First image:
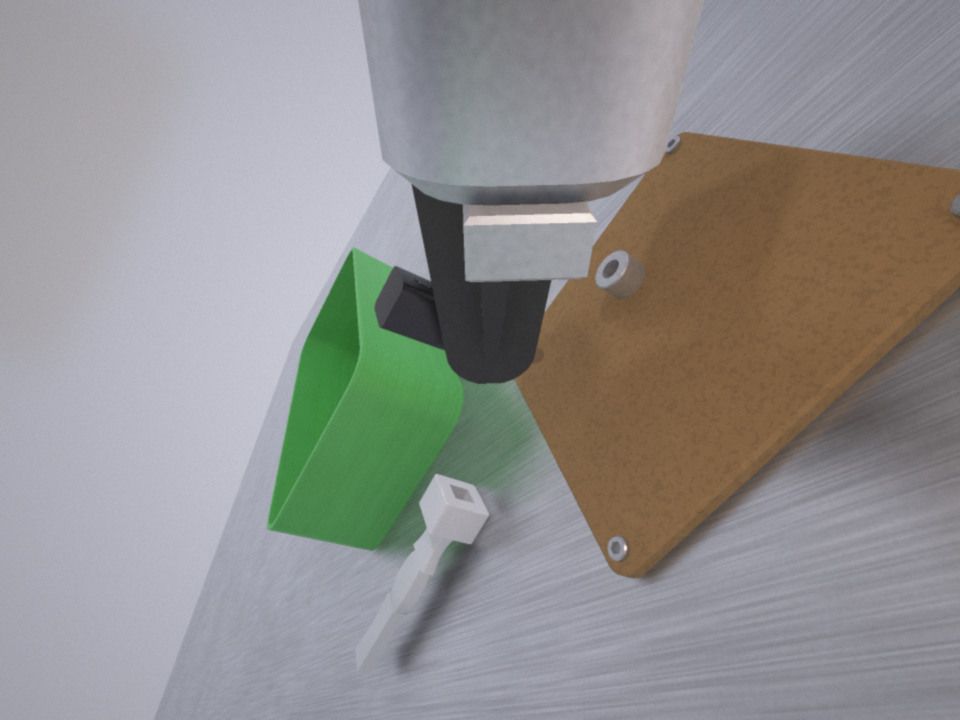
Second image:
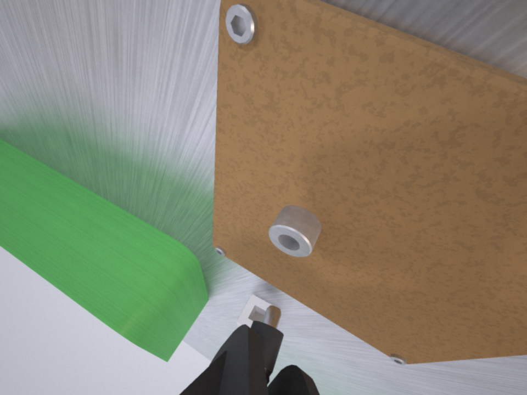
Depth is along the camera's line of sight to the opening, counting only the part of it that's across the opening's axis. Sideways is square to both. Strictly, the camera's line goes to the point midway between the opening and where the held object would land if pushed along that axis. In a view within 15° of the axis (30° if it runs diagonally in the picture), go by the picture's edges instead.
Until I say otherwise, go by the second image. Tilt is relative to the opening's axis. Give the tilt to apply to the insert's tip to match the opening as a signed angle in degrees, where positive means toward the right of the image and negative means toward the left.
+7°

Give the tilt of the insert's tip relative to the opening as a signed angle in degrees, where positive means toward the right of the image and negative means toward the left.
-7°

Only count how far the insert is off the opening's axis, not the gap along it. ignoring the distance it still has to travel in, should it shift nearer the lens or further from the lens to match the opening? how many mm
nearer the lens, 32.9 mm

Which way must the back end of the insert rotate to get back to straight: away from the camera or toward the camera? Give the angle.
Toward the camera, 2°

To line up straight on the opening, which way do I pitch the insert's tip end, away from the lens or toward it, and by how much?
Away from the lens, 2°
